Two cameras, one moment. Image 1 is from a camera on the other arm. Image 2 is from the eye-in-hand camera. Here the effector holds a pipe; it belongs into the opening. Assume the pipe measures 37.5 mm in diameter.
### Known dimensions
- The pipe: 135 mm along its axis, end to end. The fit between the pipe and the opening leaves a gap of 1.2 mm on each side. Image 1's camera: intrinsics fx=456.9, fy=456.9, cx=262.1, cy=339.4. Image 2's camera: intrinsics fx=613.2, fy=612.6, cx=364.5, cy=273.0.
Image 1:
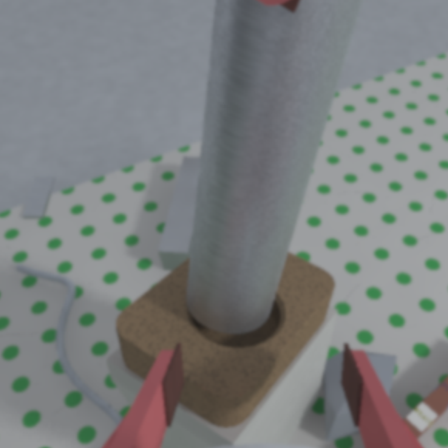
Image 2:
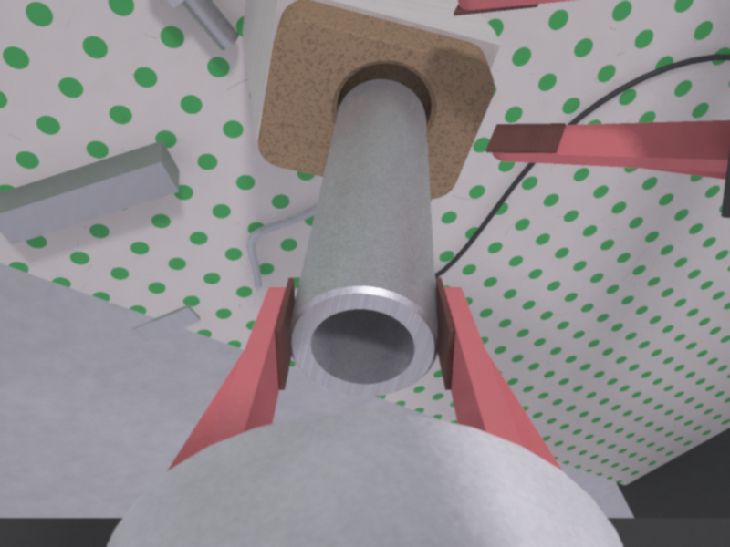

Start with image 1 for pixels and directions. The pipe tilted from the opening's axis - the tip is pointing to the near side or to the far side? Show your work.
If it were straight, the pipe would be seen about 44° from end-on
It's seen about 46° from end-on
Its tail end leans 46 - 44 = 2° to the far side, so its tip points to the near side
Final answer: near side

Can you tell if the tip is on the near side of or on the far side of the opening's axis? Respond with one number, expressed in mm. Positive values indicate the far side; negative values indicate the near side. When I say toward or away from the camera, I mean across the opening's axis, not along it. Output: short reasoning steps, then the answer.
Image 1: tip at (229, 301), opening at (236, 309)
Image 2: tip at (381, 123), opening at (384, 111)
Let g be the gap along the axis, d the offset away from image 1's camera, and s the offset to the right in image 1
s ≈ -3.7 mm
In image 1 it looks 3.1 mm out along the axis: 0.69 g + 0.73 d + 0.01 s = 3.1
In image 2 it looks -1.5 mm across the axis (right is positive): -0.97 d - 0.25 s = -1.5
Solving: g = 1.9 mm, d = 2.5 mm
Final answer: +2.5

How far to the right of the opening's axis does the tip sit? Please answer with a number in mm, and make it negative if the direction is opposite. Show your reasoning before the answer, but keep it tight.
Tip at (229, 301), opening at (236, 309)
Gap along the axis ≈ 2.0 mm
Pushed straight in, it lands at (228, 304)
Its miss has a component of 8.4 px left
Scale that way ≈ 2.25 px/mm
Offset = 8.4 / 2.25 = 3.7 mm
Final answer: -3.7

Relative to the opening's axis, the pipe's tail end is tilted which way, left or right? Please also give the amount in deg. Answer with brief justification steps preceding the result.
Tip at (229, 301)
50 mm back along its center line: (248, 204)
If it were straight, that would be at (234, 204)
The difference has a component of 13.2 px right
At about 2.78 px/mm, that's 13.2 / 2.78 = 4.7 mm
Its tail end leans asin(4.7 / 50) = 5° that way, so its tip points left
Final answer: right, 5°
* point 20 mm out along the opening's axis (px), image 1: (239, 276)
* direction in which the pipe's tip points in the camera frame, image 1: [-0.19, 0.64, 0.74]
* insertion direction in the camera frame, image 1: [-0.10, 0.63, 0.77]
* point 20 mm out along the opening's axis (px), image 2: (385, 135)
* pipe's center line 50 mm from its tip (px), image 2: (376, 180)
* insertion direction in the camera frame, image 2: [0.00, -0.67, 0.74]
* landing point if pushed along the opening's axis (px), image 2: (381, 120)

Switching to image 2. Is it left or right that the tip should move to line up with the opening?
right
